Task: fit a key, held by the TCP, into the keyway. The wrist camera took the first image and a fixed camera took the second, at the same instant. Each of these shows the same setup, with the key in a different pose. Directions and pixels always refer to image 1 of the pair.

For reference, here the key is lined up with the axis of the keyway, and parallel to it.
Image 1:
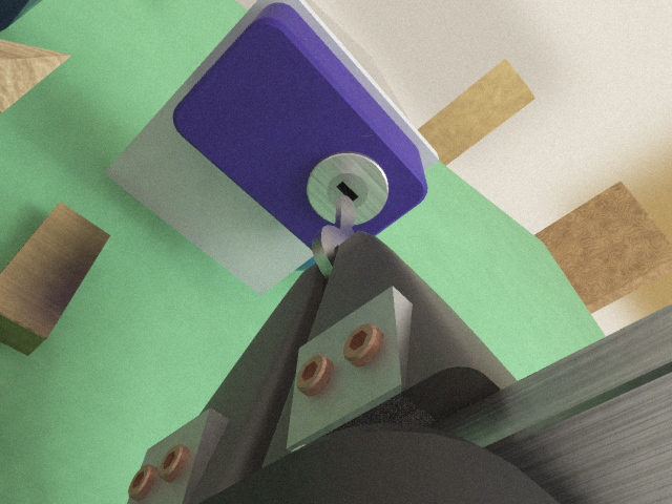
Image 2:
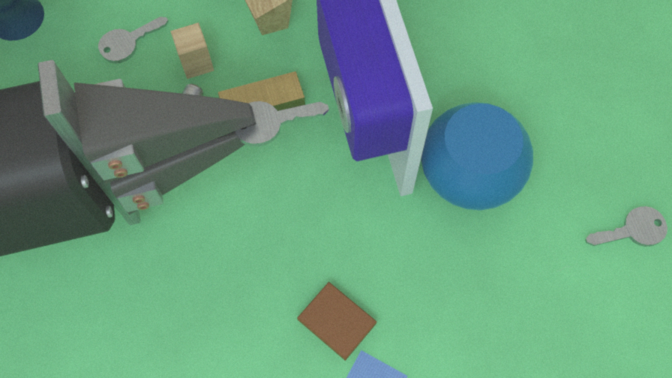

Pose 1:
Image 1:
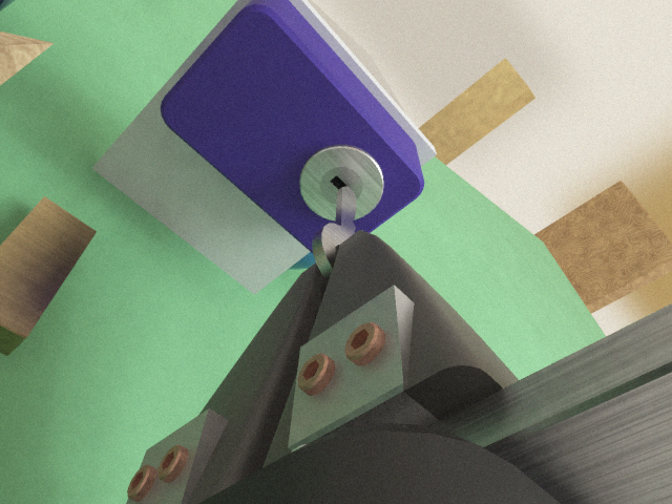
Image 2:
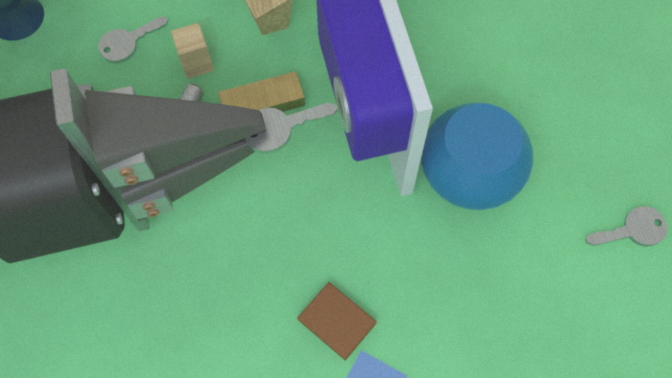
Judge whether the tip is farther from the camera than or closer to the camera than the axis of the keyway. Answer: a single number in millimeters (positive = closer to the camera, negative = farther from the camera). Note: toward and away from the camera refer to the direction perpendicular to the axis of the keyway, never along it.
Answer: 0
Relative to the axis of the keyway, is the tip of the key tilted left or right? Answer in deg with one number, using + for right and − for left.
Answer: 0
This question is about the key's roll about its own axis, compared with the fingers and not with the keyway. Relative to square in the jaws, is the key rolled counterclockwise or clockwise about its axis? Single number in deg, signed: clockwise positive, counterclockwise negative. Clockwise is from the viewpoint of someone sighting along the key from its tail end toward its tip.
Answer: 0
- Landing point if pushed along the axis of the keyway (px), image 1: [347, 187]
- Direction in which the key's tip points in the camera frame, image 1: [0.03, -0.65, 0.76]

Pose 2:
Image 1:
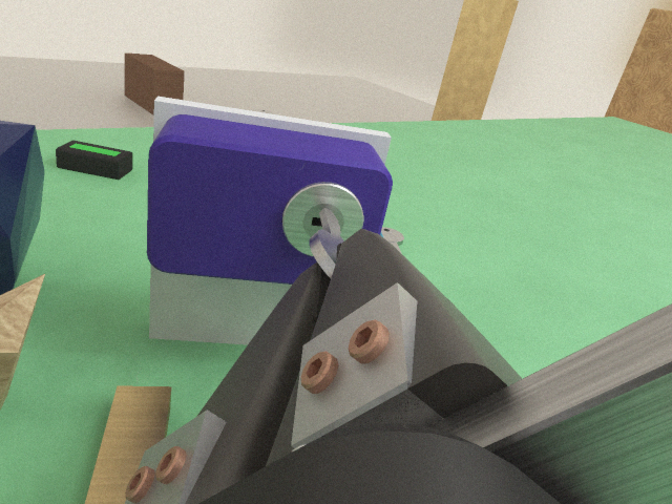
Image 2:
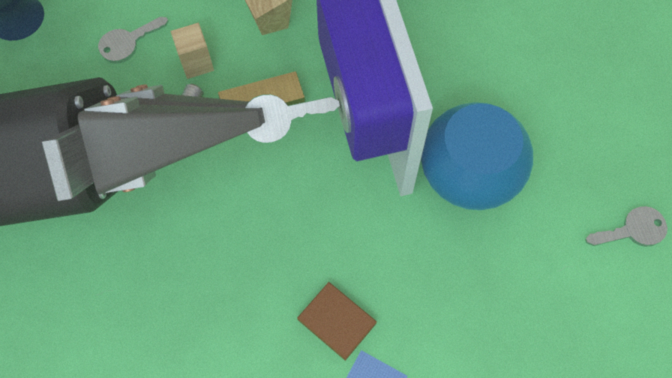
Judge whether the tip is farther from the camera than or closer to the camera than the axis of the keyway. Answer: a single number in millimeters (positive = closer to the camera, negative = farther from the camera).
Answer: +3
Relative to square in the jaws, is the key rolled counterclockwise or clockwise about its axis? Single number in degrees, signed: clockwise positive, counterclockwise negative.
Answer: 0
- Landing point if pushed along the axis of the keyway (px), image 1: [327, 212]
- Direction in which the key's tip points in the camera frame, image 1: [-0.12, -0.47, 0.87]
